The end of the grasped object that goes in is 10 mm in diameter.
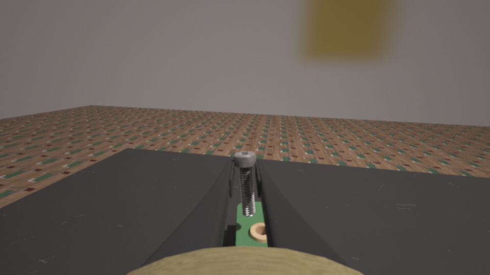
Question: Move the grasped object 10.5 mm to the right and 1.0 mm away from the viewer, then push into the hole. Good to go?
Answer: Not yet. Swing the grasped object's upper end 6° to the right and 7° toward the viewer, pivoting on its tip. Then make that move, and guide it straight in.
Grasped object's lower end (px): (248, 213)
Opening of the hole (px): (261, 230)
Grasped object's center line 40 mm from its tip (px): (245, 161)
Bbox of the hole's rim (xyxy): [255, 225, 268, 235]
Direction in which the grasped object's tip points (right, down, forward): [0.07, 0.99, 0.16]
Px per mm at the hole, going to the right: 1.3
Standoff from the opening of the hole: 14.9 mm
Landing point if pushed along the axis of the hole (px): (248, 230)
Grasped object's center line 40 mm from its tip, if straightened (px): (250, 164)
